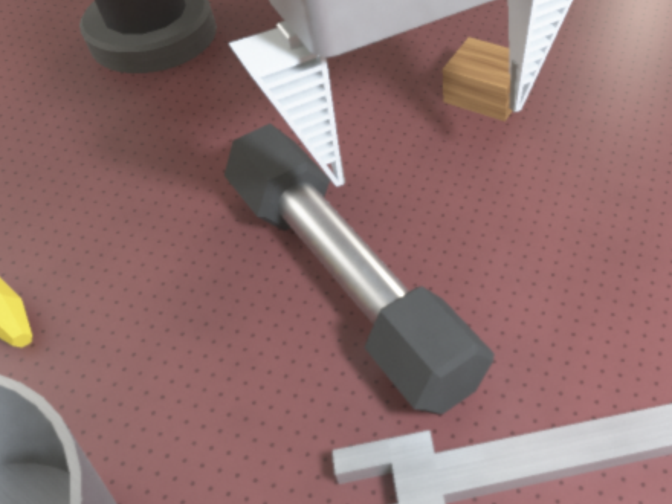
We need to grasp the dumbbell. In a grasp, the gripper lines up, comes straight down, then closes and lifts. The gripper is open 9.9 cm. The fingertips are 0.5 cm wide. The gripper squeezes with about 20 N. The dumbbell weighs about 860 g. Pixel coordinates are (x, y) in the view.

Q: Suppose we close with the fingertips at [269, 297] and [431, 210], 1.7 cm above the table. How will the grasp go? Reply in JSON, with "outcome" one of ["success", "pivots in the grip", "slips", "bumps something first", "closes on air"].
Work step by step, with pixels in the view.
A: Way in: clear.
The fingers overlap it by 1.5 cm from their tips.
Width at the pads: 2.3 cm
Once gripped, the pads press on it head-on.
Weight: about 860 g
Center of mass: [345, 255], 0.2 cm horizontally from the middle of where it's gripped
The pads can hold that.
Answer: {"outcome": "success"}
